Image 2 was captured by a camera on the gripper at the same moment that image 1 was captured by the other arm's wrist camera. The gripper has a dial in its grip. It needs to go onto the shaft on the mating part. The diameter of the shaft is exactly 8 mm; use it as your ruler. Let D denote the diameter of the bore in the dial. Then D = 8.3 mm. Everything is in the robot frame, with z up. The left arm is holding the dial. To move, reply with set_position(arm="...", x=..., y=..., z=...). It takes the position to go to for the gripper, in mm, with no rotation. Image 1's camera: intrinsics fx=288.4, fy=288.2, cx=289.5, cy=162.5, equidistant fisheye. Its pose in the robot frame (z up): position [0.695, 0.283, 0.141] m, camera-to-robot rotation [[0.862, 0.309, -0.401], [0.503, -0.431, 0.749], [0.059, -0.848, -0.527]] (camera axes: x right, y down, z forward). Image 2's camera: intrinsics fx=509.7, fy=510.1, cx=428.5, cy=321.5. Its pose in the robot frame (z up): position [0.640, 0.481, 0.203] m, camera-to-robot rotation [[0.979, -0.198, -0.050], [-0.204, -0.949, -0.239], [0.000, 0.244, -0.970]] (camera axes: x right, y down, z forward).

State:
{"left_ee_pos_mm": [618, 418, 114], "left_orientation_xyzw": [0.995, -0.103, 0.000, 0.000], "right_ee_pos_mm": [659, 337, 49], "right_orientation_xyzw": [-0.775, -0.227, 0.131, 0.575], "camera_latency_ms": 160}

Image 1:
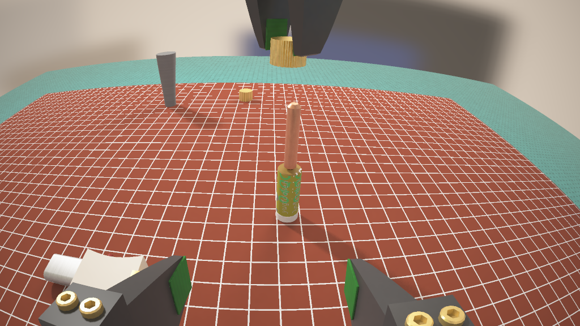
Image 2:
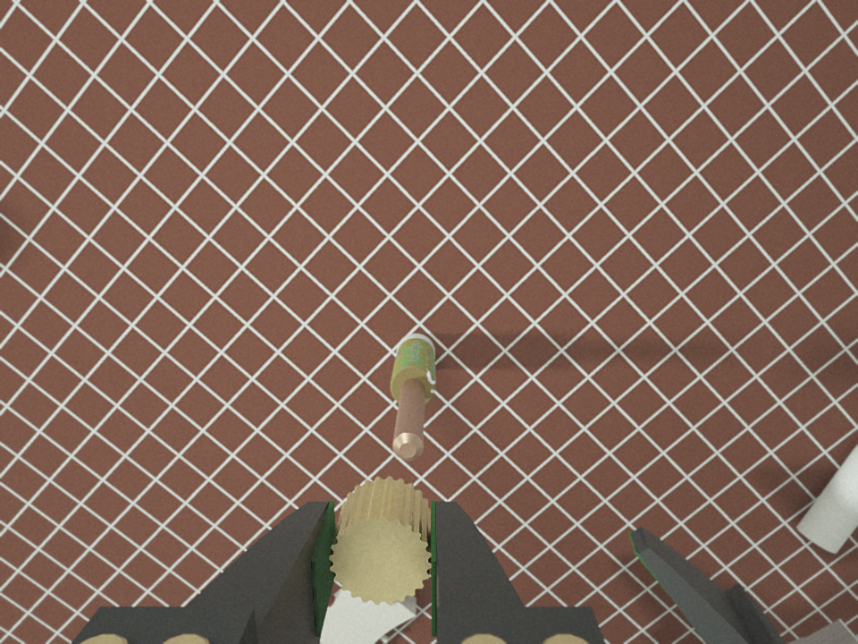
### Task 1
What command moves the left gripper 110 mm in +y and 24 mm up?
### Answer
set_position(arm="left", x=618, y=528, z=138)
